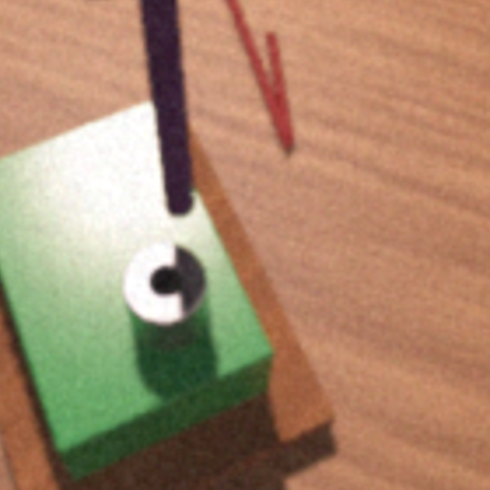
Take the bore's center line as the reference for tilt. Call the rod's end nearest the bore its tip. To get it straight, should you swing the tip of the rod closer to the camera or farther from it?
farther

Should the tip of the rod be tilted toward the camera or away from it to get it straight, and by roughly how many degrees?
Away from the camera, 9°

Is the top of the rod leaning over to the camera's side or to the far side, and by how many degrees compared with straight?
To the far side, 9 degrees.

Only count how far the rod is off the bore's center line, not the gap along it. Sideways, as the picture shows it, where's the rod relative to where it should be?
Too far right

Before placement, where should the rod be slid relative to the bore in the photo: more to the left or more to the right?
It should be slid more to the left.

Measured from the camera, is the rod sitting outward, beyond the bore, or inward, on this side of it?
Outward

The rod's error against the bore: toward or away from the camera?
Away

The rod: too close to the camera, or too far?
Too far
